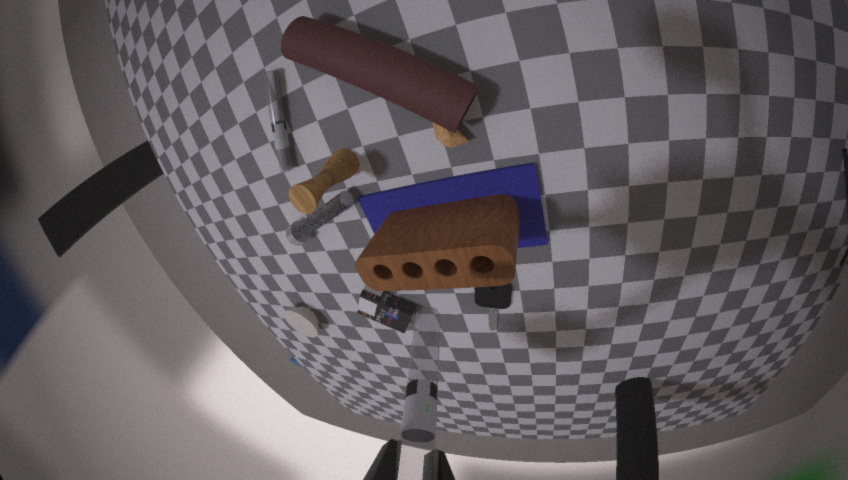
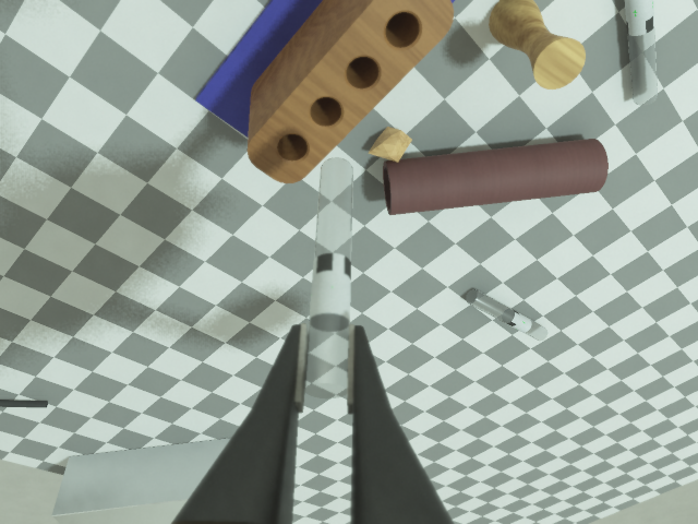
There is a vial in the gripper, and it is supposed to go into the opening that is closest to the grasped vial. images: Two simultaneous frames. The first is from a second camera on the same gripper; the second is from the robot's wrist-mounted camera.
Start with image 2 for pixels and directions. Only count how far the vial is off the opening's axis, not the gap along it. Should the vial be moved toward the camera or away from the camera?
toward the camera
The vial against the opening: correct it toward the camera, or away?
toward the camera
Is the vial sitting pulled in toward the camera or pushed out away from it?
Pushed out away from the camera, 3 mm.
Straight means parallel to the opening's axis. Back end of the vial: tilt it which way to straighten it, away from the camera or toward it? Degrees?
Toward the camera, 12°
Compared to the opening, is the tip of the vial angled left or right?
Right.
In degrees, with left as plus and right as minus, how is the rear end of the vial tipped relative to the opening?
+9°
